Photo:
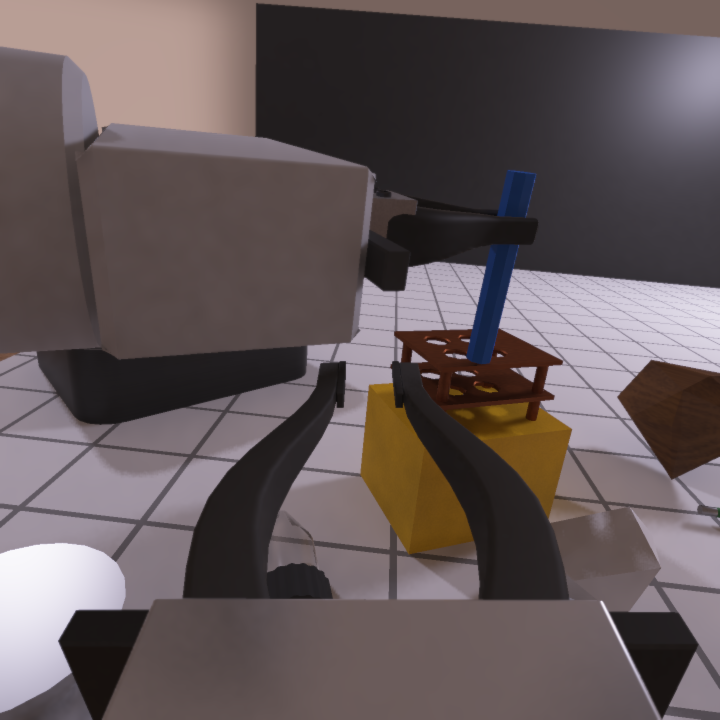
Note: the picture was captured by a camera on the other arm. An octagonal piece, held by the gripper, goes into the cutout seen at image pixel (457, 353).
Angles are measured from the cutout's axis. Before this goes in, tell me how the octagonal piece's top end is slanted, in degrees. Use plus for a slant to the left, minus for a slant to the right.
-2.6°

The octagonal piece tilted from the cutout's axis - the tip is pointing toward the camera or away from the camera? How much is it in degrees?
away, 4.9°

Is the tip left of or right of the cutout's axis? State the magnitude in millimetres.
right, 8.9 mm

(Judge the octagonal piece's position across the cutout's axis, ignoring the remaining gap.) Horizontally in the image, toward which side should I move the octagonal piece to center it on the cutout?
The left.

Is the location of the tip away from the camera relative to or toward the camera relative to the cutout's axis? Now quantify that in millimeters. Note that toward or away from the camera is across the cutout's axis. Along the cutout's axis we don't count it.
toward, 9.3 mm
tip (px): (478, 358)
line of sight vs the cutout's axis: 71.9°
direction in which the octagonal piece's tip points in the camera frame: [-0.10, 0.90, 0.43]
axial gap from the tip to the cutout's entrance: 2.3 mm
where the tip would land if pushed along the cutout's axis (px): (477, 363)
